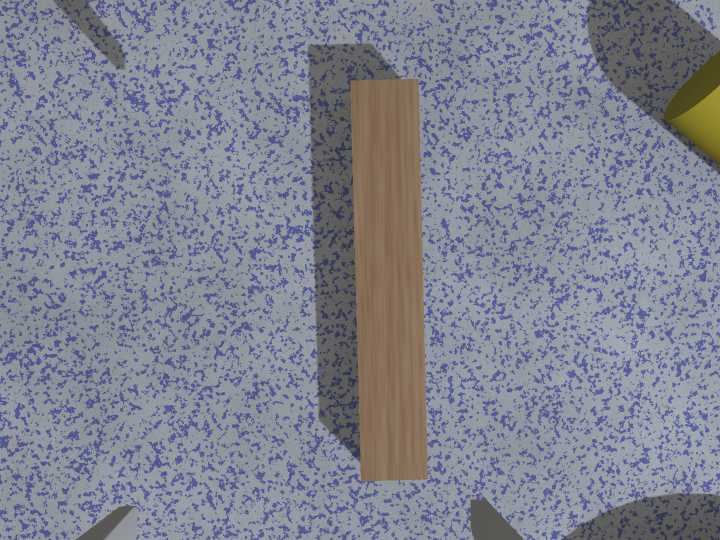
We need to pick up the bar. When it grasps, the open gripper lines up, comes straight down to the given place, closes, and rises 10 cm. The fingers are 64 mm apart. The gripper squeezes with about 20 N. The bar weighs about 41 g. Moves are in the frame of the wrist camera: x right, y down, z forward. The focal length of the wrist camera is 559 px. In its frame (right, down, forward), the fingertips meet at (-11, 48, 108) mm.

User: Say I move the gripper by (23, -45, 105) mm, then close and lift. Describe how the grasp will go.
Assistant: It's held firmly, and lifts cleanly.

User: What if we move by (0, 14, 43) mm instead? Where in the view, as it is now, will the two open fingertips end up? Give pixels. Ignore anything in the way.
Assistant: (200, 501) and (438, 496)
